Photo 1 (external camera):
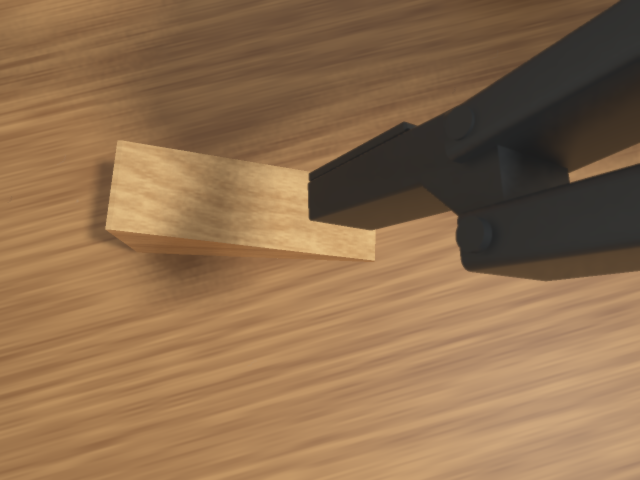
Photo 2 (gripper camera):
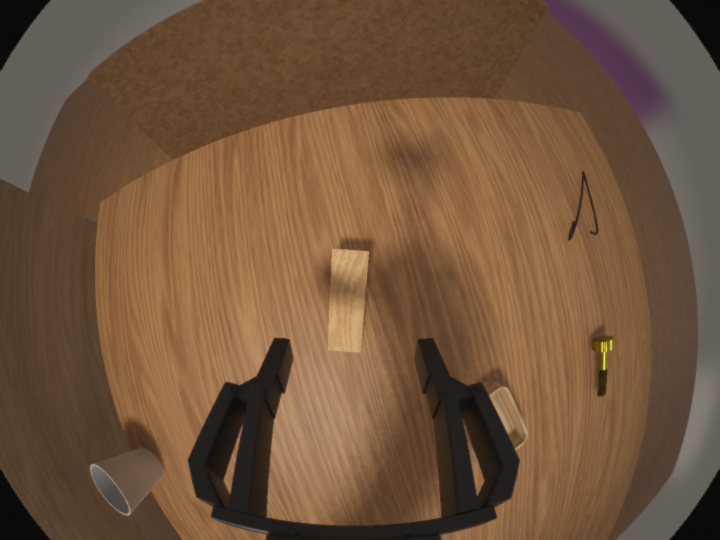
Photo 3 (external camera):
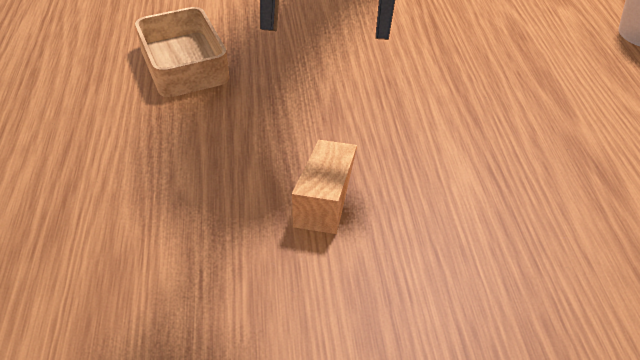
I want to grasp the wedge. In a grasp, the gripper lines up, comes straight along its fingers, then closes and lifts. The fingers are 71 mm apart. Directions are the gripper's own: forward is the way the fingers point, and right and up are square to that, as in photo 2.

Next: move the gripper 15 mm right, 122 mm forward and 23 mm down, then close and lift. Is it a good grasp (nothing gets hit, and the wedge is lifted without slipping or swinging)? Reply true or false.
false
